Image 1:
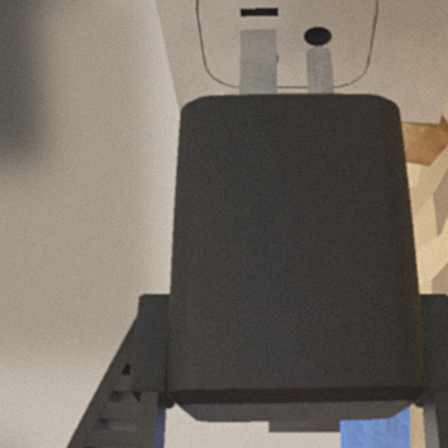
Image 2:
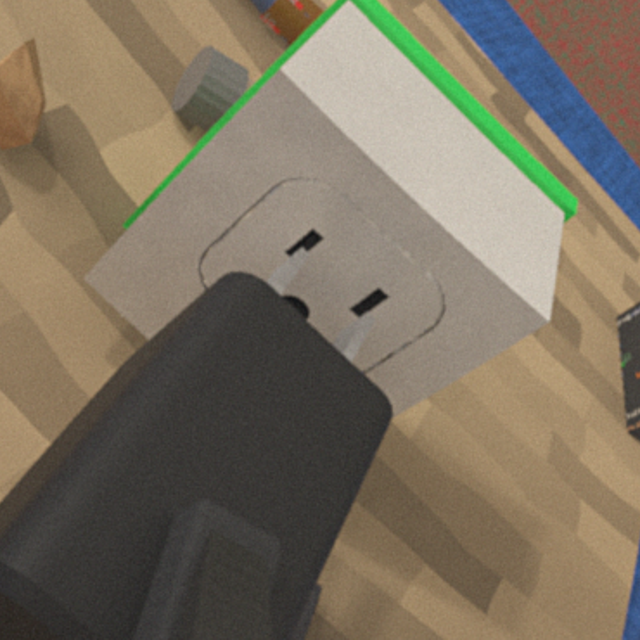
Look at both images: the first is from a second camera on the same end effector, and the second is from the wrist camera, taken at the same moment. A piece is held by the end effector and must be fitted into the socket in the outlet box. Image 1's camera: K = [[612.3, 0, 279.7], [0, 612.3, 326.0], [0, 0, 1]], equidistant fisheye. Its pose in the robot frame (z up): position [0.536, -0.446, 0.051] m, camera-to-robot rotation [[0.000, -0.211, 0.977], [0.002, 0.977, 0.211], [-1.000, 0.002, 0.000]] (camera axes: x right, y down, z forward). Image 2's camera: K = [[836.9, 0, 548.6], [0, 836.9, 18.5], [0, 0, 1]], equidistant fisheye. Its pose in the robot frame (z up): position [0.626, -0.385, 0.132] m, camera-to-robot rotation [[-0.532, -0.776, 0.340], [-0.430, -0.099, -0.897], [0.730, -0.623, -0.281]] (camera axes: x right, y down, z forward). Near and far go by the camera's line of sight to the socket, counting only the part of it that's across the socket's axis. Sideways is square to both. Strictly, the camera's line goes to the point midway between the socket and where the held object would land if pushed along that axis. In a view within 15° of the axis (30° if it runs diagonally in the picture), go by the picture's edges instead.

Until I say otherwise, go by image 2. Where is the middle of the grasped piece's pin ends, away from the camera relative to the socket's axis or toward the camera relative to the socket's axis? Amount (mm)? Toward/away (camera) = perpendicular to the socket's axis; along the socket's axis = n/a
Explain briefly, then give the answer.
Image 2: leading end at (305, 308), socket at (315, 291)
Image 1: leading end at (287, 52), socket at (287, 36)
Let g be the gap along the axis, d the offset away from image 2's camera, and s the offset to the right in image 2
s ≈ -0.1 mm
In image 2 it looks 3.0 mm out along the axis: 0.68 g + 0.73 d = 3.0
In image 1 it looks 0.0 mm across the axis (right is positive): 0.96 d - 0.29 s = 0.0
Solving: g = 4.4 mm, d = 0.0 mm
Answer: 0.0 mm
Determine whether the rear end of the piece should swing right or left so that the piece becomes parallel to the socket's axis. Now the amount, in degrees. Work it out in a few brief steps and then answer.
Leading end at (305, 308)
50 mm back along its center line: (125, 571)
If it were straight, that would be at (158, 593)
The difference has a component of 39.5 px left
At about 10.04 px/mm, that's 39.5 / 10.04 = 3.9 mm
Its rear end leans asin(3.9 / 50) = 4° that way, so its leading end points right
Answer: right, 4 degrees
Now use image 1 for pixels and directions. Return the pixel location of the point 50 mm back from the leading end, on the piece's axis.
(293, 308)
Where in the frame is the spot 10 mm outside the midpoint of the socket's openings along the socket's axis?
(287, 73)
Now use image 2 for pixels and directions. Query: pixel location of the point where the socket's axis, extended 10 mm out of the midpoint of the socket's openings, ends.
(293, 333)
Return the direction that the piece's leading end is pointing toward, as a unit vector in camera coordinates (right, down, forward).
[0.15, -0.28, 0.95]
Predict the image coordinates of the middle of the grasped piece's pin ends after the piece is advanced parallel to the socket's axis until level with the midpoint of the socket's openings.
(315, 290)
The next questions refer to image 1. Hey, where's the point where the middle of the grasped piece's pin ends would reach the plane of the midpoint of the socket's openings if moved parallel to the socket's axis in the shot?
(286, 36)
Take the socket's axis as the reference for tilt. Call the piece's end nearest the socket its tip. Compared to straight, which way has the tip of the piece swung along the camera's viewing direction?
Toward the camera
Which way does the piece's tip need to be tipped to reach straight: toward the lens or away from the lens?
Away from the lens, by 4°.
